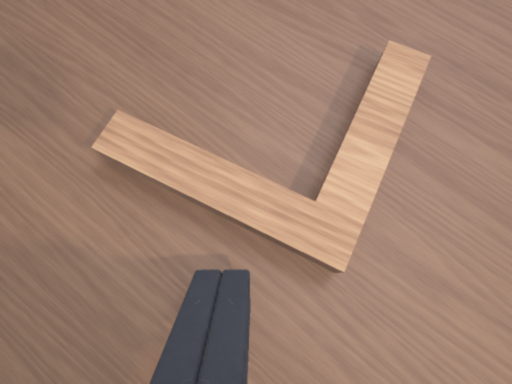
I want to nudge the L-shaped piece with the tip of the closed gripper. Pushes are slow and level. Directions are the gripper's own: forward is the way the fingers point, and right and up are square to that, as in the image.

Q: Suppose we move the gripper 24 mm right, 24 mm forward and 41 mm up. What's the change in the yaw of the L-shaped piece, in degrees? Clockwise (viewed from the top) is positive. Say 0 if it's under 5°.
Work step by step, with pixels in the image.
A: The push goes from [223, 289] to [268, 198].
In the image, it goes mostly up.
The center of mass is at [289, 163].
The push's line passes through the center of mass.
Pushing up, through the center of mass, slides it with almost no turn.
Answer: 0
